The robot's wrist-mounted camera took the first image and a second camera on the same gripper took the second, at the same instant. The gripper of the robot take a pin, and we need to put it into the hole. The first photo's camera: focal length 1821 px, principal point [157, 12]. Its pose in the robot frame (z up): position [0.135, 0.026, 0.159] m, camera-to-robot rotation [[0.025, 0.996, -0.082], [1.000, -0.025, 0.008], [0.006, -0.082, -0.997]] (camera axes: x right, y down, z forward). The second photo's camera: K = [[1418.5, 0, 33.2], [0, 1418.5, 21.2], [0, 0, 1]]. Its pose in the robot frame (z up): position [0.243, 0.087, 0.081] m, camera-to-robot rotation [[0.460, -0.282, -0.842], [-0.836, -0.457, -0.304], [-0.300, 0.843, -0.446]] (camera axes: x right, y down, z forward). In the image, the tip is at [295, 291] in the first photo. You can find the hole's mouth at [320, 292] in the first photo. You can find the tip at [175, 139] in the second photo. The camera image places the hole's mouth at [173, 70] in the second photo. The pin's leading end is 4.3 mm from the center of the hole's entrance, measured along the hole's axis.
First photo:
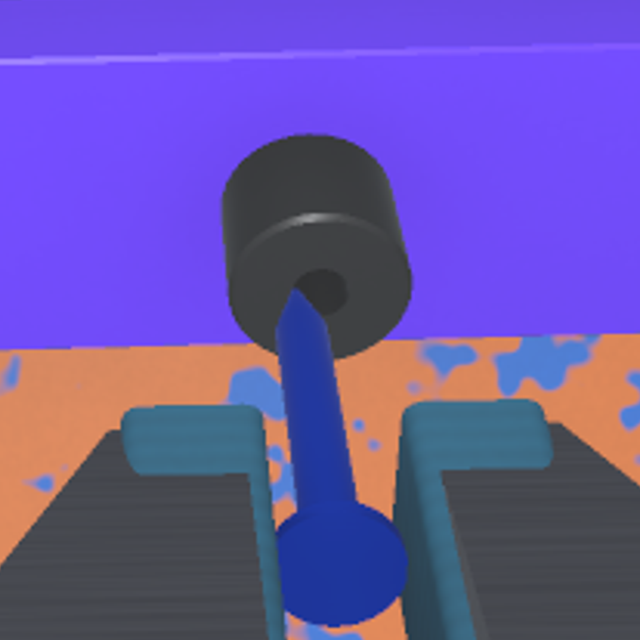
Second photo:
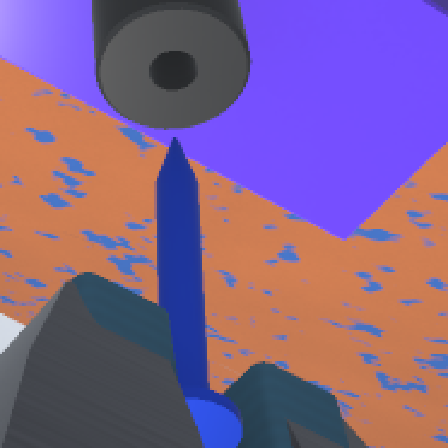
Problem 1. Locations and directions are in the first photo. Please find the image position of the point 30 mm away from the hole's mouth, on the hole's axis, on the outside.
[371, 612]
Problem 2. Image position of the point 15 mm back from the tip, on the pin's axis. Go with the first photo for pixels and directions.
[314, 418]
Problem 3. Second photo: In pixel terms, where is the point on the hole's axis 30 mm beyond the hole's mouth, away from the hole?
[210, 326]
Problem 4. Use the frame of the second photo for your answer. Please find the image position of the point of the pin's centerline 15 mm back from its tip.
[180, 275]
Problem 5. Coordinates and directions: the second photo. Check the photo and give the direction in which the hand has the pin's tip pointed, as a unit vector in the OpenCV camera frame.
[0.05, -0.63, 0.78]
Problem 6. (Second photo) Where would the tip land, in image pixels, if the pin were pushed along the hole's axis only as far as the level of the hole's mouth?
[170, 109]
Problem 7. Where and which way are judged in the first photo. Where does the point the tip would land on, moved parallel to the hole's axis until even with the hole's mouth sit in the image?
[290, 254]
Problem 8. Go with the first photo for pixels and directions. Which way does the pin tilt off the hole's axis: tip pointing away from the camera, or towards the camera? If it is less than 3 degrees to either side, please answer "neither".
away
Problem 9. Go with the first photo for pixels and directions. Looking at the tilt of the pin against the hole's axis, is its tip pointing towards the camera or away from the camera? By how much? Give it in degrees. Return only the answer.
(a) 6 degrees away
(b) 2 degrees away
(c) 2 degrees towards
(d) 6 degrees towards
a
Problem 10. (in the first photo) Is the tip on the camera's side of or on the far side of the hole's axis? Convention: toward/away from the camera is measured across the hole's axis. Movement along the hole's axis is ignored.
camera's side
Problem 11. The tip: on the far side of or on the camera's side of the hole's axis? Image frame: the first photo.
camera's side
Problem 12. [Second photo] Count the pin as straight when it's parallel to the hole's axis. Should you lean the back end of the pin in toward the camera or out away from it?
toward
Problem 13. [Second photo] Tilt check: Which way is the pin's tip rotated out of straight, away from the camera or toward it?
The tip is rotated 5° toward the camera.
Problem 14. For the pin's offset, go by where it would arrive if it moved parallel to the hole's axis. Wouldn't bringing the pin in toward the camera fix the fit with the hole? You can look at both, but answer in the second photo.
Yes
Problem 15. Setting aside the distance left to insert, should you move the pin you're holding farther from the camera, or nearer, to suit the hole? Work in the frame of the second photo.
Nearer
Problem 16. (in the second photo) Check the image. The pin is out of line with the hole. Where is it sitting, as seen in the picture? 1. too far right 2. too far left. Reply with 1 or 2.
2
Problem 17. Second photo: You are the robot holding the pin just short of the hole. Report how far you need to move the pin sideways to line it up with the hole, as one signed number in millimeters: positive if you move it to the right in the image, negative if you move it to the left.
+1 mm
